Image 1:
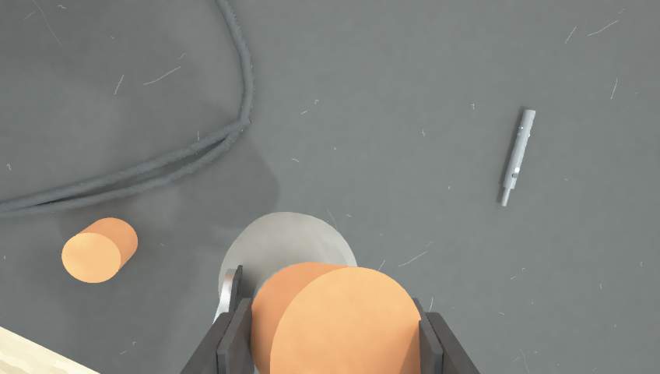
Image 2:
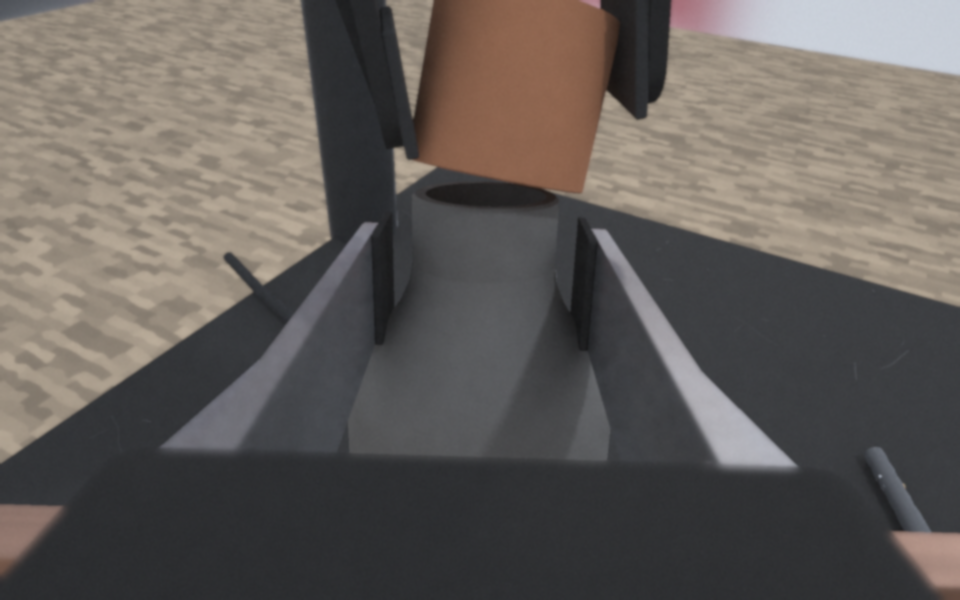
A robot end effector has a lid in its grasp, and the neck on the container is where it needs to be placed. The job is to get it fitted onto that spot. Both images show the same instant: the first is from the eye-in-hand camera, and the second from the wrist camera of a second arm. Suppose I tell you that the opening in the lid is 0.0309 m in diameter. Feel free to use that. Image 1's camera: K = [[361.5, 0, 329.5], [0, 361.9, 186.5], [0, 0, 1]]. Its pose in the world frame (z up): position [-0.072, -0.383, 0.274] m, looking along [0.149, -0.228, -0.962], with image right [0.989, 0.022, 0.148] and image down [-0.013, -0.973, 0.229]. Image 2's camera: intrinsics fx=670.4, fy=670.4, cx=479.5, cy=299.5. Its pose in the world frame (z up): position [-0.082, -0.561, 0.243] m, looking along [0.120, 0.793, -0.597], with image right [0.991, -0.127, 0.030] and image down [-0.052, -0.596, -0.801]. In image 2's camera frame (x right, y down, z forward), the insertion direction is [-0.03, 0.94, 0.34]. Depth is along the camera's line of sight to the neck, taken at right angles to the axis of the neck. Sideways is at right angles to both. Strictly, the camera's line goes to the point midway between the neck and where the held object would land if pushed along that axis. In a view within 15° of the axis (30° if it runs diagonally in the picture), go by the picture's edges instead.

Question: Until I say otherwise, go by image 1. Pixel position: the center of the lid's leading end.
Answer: (308, 324)

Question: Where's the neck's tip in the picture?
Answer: (302, 314)

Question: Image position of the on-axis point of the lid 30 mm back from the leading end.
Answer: (353, 353)

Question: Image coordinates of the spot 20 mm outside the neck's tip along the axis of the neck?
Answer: (311, 338)

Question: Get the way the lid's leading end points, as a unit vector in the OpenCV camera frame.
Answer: [-0.36, 0.16, 0.92]

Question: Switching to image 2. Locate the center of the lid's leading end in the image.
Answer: (494, 175)

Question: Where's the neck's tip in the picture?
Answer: (485, 193)

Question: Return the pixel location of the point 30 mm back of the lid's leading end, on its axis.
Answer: (527, 13)

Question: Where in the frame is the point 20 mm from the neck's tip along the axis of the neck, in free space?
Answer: (488, 88)

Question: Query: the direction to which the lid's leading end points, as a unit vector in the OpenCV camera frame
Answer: [-0.19, 0.96, 0.22]

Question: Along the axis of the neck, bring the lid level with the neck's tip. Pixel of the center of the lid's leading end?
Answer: (493, 195)

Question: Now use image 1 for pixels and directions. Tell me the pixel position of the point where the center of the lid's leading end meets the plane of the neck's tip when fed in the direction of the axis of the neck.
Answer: (307, 320)

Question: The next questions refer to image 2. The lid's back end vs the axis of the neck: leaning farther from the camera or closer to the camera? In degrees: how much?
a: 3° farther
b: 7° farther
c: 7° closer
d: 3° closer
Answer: b

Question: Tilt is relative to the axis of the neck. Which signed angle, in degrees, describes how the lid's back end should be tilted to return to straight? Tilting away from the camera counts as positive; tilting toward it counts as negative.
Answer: -7°

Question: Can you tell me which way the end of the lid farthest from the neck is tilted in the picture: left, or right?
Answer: Right

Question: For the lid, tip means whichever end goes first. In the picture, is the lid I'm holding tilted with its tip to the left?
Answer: Yes

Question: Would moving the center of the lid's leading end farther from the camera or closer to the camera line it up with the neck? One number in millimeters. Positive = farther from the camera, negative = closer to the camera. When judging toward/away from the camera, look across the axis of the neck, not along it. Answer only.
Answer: 1.7

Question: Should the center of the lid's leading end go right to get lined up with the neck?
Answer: no
